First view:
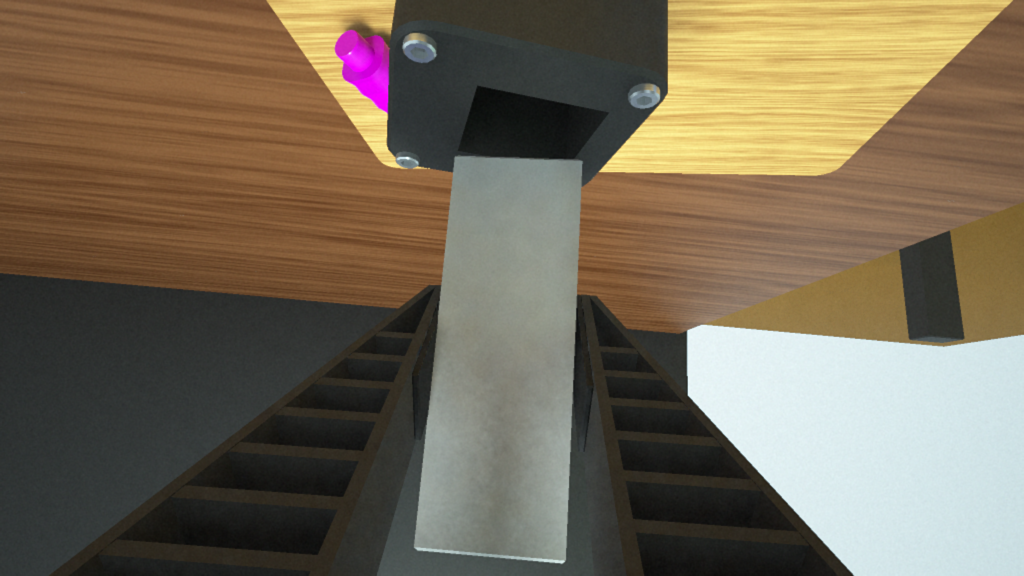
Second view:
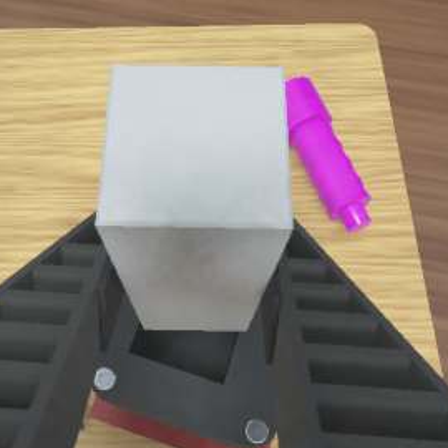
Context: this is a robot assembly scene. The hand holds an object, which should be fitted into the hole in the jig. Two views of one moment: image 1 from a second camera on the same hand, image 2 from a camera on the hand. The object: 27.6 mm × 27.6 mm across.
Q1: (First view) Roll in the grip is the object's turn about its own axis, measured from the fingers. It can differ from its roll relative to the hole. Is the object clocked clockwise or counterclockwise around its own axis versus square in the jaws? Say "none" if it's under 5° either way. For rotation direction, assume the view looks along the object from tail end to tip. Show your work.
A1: Across its tip, its midline runs from (466, 182) to (576, 186)
Square in the fingers, that would run from (466, 180) to (576, 187)
So it's rolled about 3° counterclockwise
Final answer: none
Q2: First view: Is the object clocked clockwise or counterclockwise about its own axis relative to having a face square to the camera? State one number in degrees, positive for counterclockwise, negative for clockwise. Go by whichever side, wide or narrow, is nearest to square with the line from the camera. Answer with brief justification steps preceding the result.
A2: Across its tip, its midline runs from (466, 182) to (576, 186)
Square to the camera, that would run from (466, 180) to (575, 187)
So it's rolled about 4° counterclockwise
Final answer: 4
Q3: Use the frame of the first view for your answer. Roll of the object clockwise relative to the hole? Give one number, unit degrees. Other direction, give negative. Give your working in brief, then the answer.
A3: Across its tip, its midline runs from (466, 182) to (576, 186)
Matched to the hole, that would run from (466, 174) to (573, 192)
So it's rolled about 17° counterclockwise
Final answer: -17
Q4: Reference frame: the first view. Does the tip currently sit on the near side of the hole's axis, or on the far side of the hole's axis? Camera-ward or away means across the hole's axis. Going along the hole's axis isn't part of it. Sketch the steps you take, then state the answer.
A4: Tip at (521, 184), hole at (527, 133)
Gap along the axis ≈ 8.2 mm
Pushed straight in, it lands at (523, 153)
Its miss has a component of 20.1 px to the far side
Scale that way ≈ 2.13 px/mm
Offset = 20.1 / 2.13 = 9.4 mm
Final answer: Far side
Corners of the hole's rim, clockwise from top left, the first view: (477, 85), (609, 112), (565, 170), (457, 150)
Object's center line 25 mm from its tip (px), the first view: (513, 284)
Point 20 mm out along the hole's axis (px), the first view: (521, 215)
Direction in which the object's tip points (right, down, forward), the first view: [0.07, -0.97, 0.24]
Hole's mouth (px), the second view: (191, 320)
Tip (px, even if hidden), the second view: (196, 281)
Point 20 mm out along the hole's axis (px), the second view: (190, 304)
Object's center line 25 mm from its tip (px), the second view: (196, 253)
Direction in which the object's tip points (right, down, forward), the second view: [0.00, 0.40, 0.92]
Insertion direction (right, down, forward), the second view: [0.00, 0.40, 0.92]
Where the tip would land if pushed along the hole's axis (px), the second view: (196, 288)
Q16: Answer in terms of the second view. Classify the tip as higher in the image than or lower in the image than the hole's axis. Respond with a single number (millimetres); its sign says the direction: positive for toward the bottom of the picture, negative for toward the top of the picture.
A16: -9.3
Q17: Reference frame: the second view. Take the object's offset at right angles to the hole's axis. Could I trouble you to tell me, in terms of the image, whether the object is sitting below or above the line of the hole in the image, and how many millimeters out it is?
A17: Above, 9.3 mm
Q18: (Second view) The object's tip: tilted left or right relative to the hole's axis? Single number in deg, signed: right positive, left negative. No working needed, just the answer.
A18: 0
